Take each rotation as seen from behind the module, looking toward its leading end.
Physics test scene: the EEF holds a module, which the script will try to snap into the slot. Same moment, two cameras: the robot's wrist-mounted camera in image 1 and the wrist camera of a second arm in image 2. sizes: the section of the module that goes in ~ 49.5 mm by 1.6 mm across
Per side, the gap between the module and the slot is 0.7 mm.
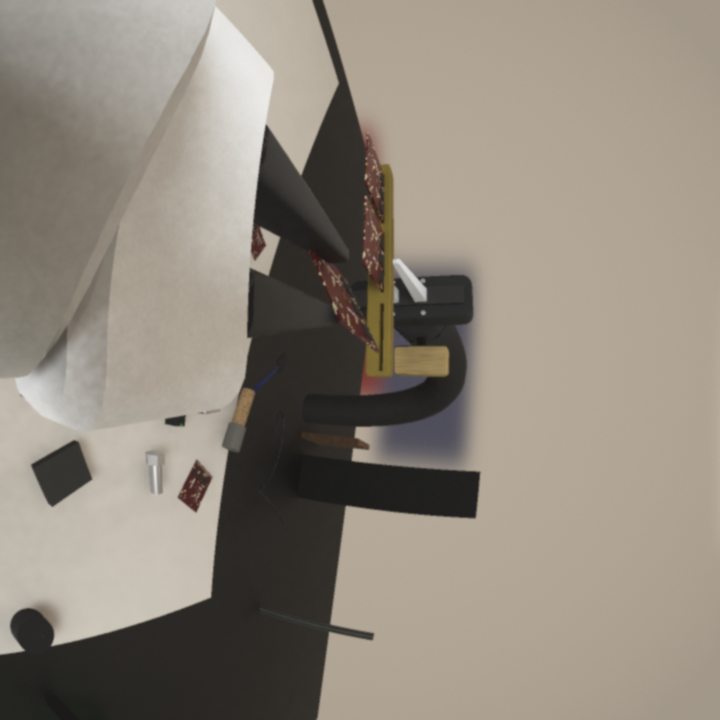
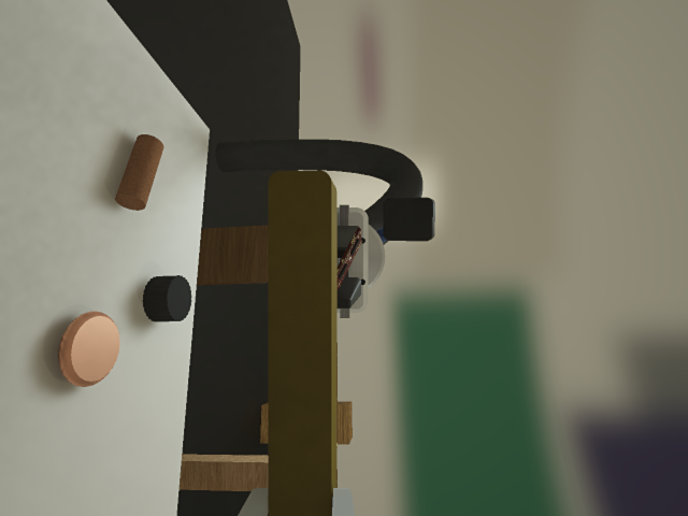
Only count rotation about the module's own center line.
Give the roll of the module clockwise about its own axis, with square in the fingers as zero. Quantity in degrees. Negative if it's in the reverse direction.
-27
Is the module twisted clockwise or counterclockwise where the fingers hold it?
Counterclockwise
